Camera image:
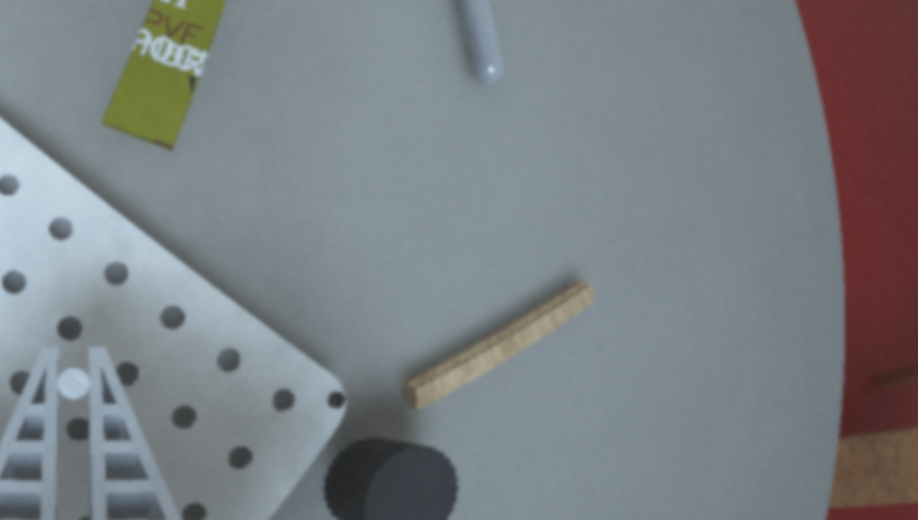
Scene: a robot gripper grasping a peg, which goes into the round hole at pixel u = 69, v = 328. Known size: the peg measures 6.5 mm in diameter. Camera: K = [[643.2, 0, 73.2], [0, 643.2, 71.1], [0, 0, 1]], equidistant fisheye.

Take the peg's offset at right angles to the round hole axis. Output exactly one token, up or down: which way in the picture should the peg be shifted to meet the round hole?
up

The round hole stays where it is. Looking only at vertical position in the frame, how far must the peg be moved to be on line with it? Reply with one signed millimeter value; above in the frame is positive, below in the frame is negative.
+14.0 mm
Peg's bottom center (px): [73, 378]
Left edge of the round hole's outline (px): [56, 328]
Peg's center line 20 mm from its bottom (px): [73, 381]
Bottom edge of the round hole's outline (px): [69, 340]
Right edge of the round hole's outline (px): [82, 328]
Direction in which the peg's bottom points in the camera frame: [0.00, 0.43, 0.90]
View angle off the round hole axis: 3°
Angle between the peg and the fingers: 56°

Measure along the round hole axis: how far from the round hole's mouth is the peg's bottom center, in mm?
Can't tell exactly from nearly end-on: about 0 to 18 mm. A side view would settle it.
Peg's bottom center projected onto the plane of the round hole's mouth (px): [73, 377]
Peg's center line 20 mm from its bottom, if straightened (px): [73, 381]
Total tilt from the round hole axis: 0°
